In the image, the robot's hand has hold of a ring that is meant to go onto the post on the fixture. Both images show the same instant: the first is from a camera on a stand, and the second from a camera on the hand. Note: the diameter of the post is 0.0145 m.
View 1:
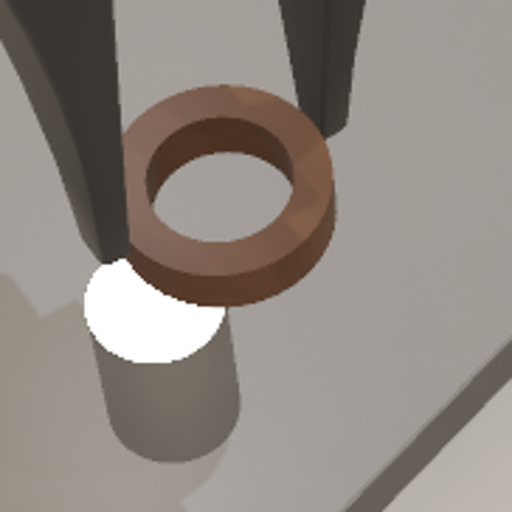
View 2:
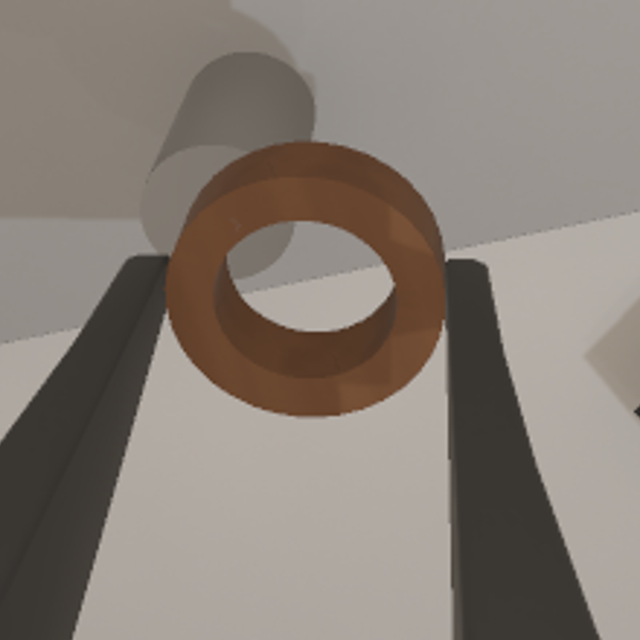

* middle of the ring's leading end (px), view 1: (225, 213)
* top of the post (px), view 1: (155, 302)
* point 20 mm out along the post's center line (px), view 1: (135, 193)
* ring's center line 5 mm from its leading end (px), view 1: (220, 186)
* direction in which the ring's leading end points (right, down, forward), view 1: [0.01, 0.41, 0.91]
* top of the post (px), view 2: (217, 214)
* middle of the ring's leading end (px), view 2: (312, 258)
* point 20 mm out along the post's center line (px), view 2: (171, 355)
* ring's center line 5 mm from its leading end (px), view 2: (306, 292)
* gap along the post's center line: 7 mm
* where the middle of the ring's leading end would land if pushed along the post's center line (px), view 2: (320, 212)
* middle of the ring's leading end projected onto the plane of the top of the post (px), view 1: (230, 253)
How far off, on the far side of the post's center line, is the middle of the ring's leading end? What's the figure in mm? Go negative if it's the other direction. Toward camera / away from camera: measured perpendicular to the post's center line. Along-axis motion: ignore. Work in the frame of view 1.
4
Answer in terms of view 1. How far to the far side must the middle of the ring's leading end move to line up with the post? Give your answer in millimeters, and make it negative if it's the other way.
-4
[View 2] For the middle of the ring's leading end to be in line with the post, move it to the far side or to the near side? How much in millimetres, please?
far side, 3 mm
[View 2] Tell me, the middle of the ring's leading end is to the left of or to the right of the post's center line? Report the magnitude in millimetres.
right, 9 mm
